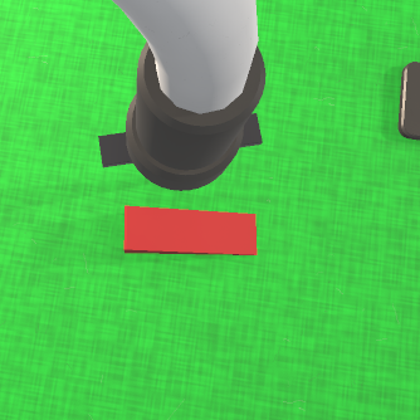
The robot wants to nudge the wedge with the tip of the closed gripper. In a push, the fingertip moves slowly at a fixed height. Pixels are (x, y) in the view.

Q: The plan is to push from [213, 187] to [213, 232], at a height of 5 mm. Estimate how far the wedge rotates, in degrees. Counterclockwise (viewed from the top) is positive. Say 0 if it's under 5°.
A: -20
